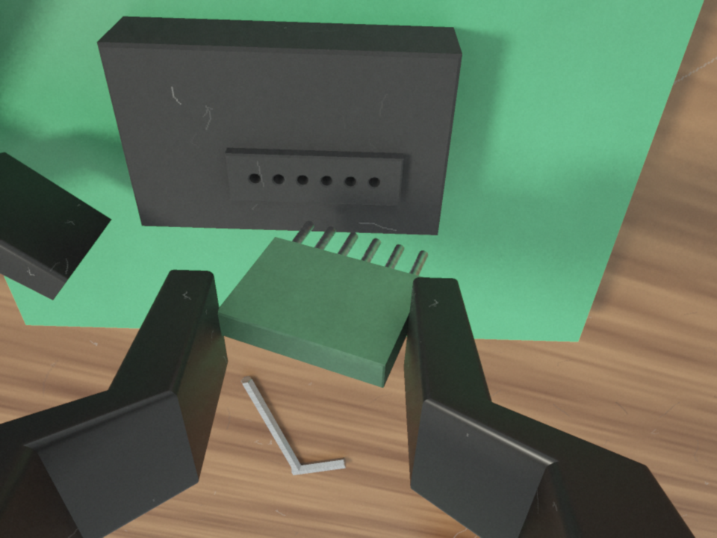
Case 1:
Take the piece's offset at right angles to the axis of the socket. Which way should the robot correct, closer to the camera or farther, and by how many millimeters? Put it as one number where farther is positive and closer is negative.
-7.4 mm
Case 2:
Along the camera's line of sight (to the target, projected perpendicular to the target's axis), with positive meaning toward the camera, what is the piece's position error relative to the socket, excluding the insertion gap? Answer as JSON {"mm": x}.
{"mm": -7.4}
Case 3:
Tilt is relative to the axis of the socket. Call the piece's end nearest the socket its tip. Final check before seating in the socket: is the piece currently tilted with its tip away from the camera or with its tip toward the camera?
It is tilted with its tip 4° toward the camera.
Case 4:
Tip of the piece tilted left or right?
Right
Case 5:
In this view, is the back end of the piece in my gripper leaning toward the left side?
Yes
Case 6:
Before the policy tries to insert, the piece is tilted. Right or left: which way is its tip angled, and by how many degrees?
Right, 20 degrees
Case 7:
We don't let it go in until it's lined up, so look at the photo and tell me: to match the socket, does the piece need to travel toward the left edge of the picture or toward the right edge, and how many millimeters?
Toward the left edge, 11.5 mm
